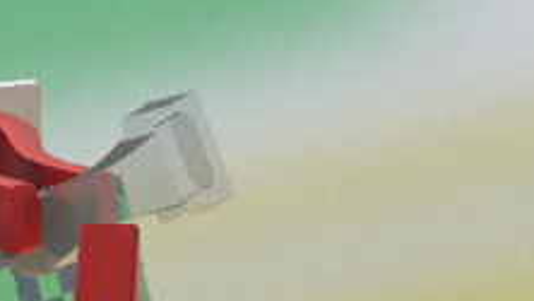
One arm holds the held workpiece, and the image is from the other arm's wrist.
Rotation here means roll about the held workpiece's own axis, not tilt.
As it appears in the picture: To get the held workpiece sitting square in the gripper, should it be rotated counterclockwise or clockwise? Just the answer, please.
clockwise
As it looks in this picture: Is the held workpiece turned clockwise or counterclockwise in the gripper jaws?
counterclockwise
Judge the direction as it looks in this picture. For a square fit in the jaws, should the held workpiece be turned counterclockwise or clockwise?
clockwise
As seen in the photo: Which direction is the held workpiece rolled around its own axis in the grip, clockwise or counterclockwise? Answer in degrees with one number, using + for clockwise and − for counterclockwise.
-6
